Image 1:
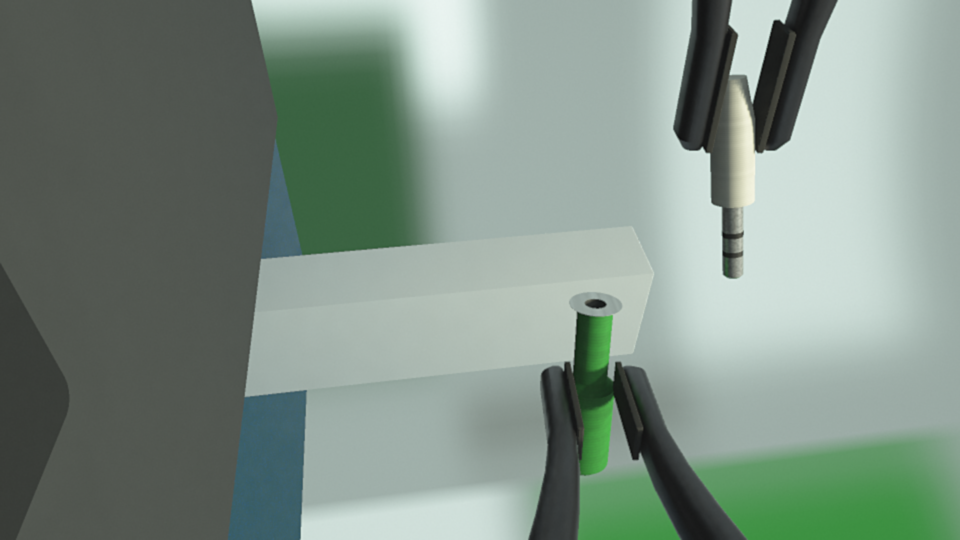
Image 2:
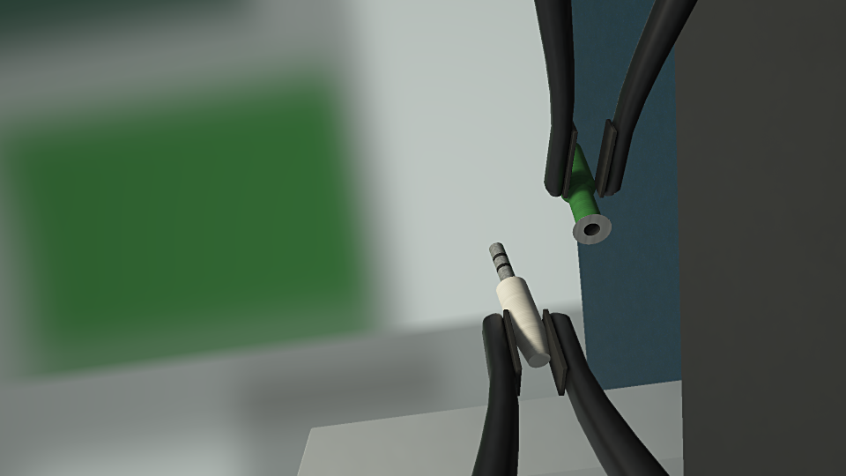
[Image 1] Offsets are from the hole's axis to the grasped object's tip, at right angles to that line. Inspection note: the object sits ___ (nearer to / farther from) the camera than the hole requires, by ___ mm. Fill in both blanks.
Farther from, 8 mm
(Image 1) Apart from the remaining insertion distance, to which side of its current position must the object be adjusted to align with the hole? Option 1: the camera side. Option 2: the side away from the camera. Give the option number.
1
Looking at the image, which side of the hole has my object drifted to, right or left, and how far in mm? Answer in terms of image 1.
Right, 23 mm
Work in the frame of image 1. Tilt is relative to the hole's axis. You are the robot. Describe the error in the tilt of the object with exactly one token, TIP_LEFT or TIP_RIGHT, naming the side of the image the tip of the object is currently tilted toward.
TIP_RIGHT
